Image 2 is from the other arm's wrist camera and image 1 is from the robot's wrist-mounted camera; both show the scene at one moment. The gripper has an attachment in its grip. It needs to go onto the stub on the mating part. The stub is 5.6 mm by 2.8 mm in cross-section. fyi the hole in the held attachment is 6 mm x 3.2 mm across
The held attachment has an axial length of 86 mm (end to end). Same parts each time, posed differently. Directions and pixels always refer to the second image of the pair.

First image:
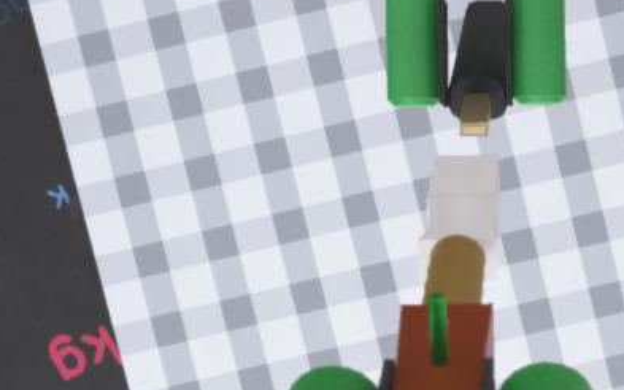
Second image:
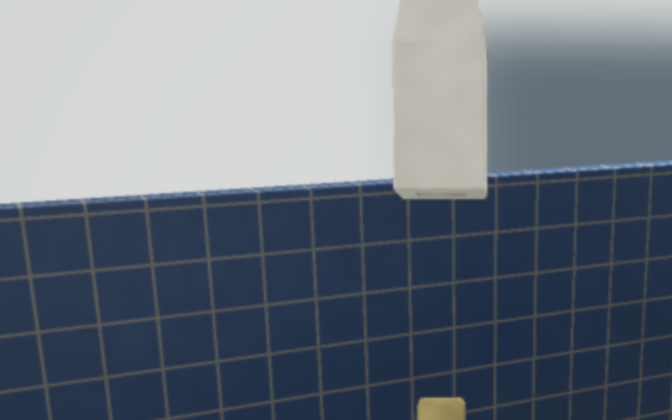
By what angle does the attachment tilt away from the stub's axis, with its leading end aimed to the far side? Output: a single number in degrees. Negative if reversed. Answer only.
0
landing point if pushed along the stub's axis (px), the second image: (441, 398)

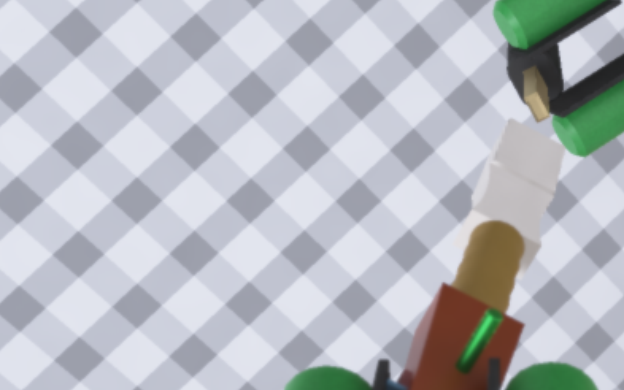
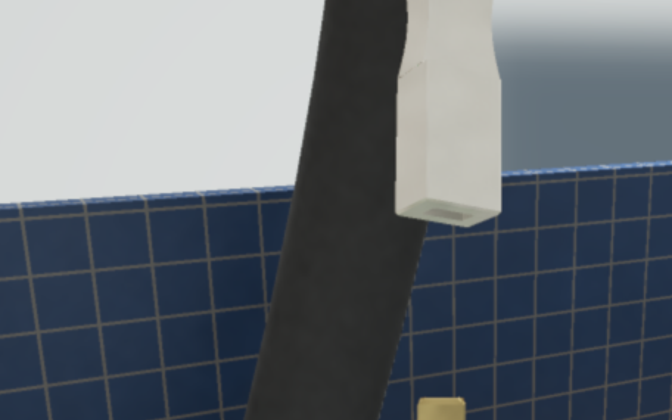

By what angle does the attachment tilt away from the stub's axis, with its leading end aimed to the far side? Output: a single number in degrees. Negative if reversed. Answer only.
-9
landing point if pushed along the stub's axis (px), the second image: (448, 397)

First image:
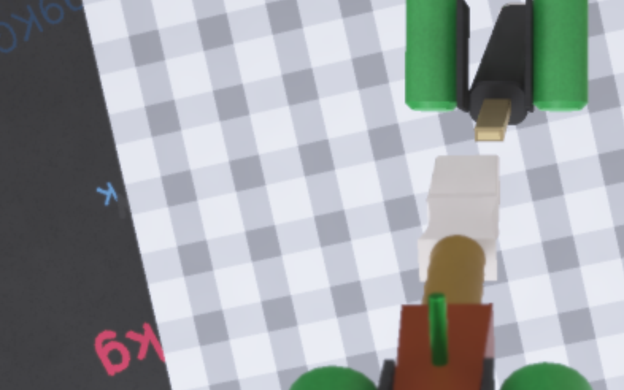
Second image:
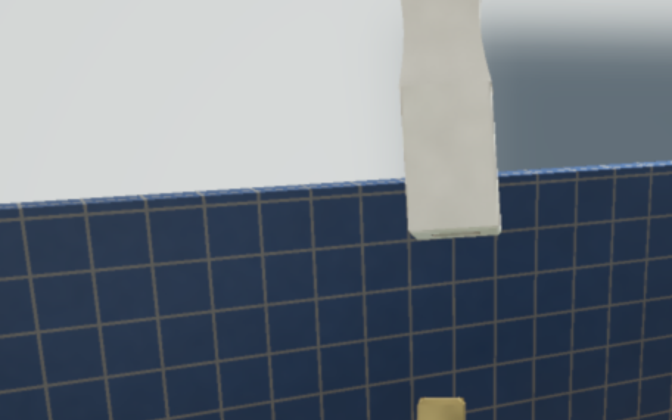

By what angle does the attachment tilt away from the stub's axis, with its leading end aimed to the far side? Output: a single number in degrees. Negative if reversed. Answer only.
-1
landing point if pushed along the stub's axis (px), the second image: (456, 397)

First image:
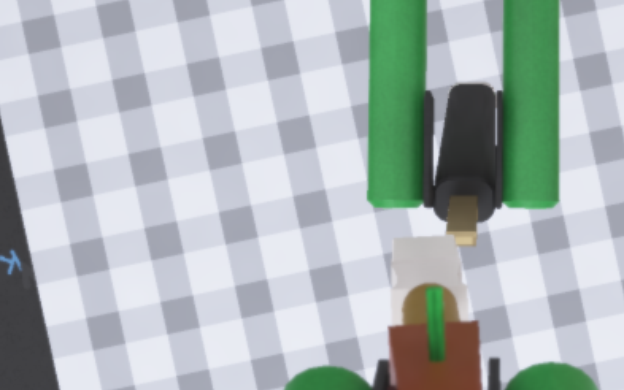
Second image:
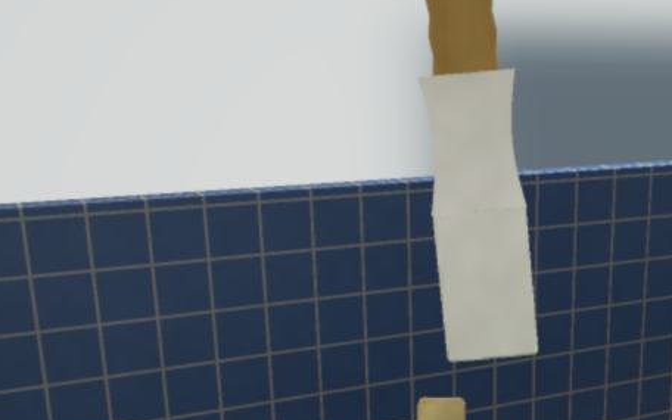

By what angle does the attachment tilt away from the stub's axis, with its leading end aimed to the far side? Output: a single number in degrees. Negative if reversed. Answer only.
10
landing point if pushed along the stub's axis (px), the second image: (492, 397)

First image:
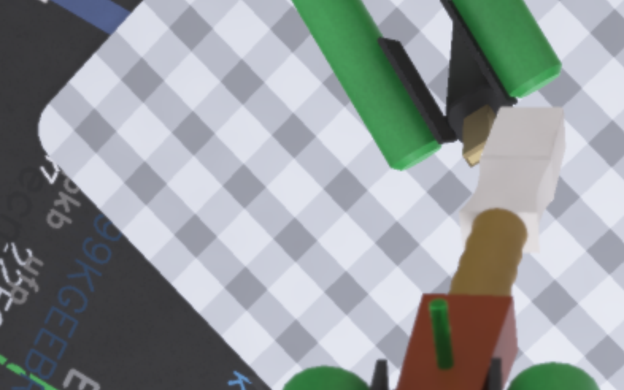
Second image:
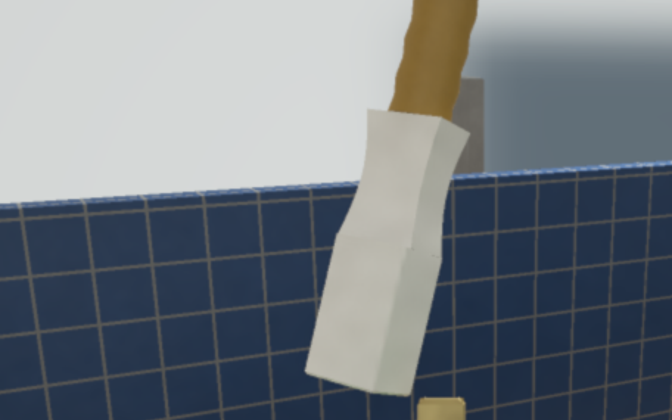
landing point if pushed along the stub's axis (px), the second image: (357, 397)
